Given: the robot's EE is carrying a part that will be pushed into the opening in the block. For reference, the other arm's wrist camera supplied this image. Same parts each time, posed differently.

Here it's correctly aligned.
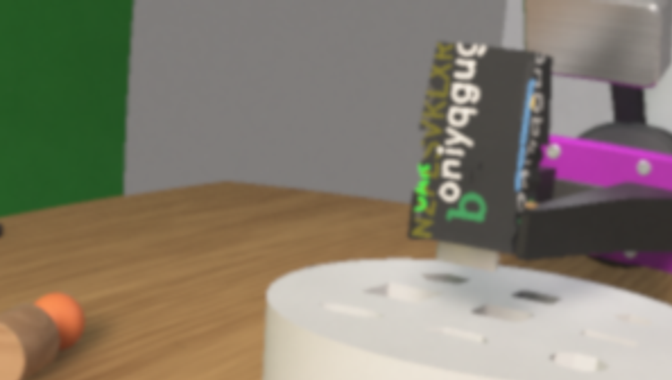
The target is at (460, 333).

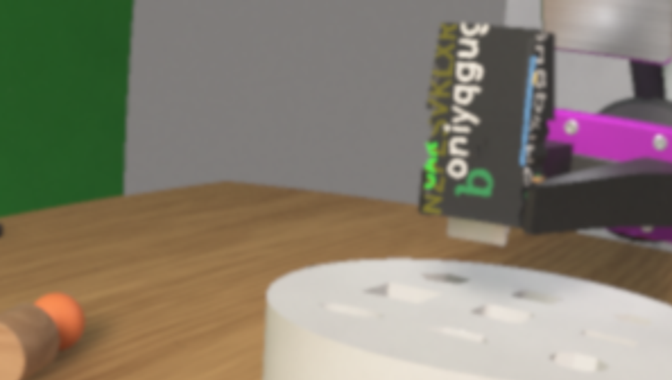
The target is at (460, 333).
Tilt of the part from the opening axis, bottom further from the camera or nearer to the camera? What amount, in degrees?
Further, 1°
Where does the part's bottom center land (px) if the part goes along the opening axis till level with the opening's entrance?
(467, 328)

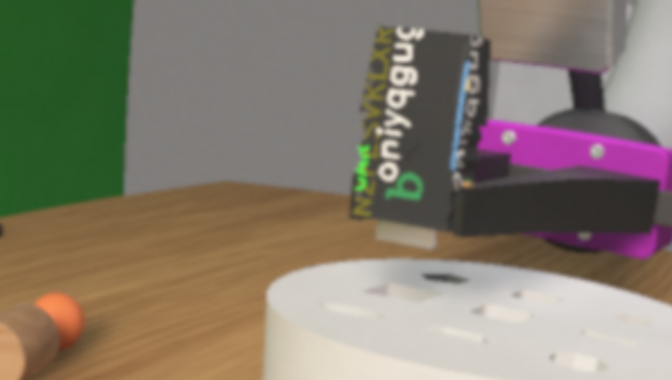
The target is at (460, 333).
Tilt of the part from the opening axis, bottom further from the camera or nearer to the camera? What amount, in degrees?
0°
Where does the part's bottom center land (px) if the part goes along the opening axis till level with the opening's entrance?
(400, 320)

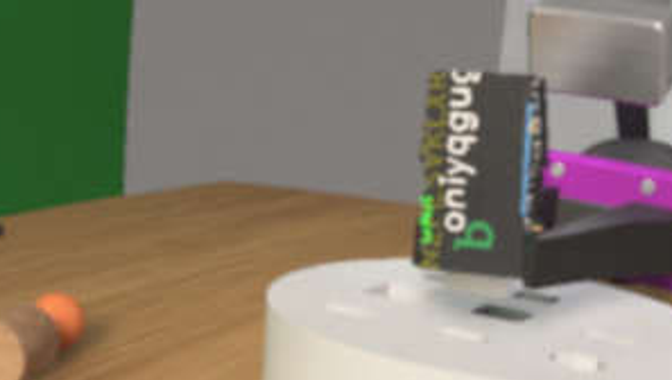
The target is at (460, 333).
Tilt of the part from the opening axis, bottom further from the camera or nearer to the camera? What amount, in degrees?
Nearer, 2°
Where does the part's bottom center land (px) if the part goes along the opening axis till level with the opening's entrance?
(472, 338)

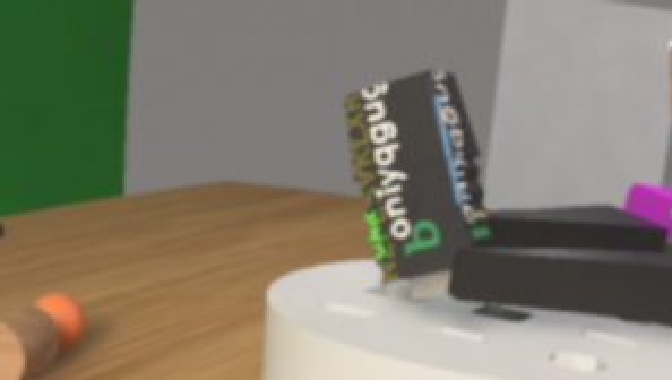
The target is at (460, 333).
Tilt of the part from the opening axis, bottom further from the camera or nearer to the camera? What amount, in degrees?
Nearer, 10°
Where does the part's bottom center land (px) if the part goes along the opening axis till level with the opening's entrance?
(440, 333)

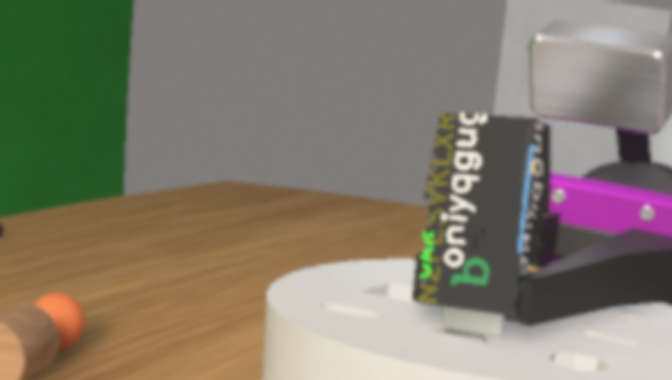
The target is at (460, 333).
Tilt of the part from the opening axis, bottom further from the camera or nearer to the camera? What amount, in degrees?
Nearer, 9°
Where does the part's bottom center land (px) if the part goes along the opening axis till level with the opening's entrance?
(472, 336)

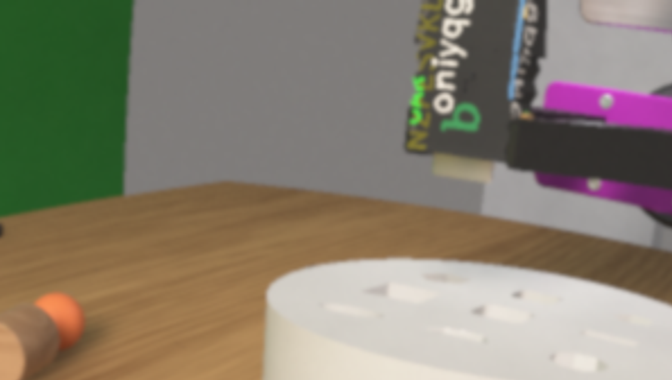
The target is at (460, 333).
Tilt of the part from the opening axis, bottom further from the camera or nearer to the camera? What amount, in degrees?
0°
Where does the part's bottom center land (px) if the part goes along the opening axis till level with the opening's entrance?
(446, 330)

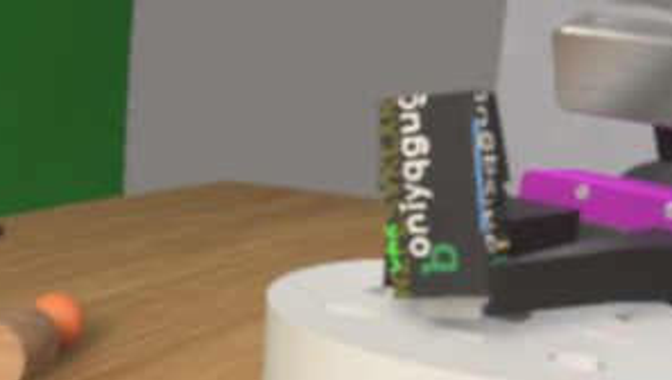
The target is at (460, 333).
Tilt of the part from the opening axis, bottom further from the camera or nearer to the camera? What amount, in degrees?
Nearer, 4°
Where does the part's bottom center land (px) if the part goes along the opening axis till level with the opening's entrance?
(451, 338)
